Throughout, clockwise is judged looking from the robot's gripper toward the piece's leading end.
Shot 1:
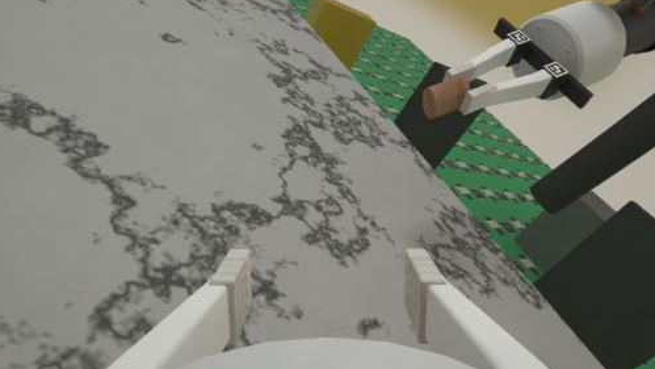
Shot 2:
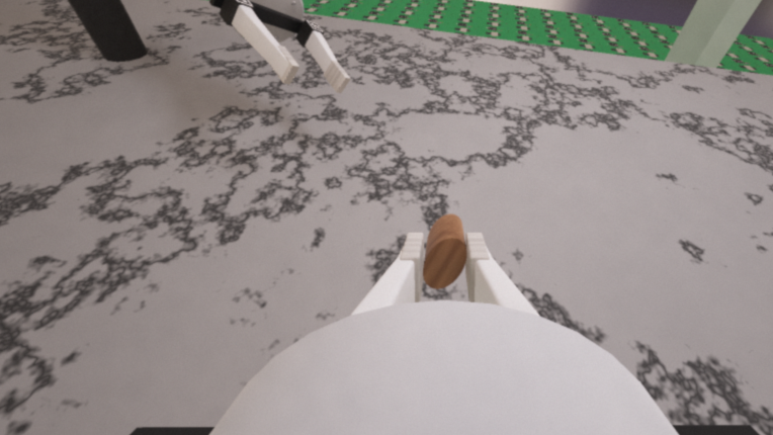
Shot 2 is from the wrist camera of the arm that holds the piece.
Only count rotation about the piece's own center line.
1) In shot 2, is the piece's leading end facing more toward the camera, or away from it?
Away

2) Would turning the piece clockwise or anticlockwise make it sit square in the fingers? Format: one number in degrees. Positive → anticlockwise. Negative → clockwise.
28

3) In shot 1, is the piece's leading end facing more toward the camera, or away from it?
Toward

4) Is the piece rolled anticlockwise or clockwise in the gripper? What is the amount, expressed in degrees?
28 degrees clockwise
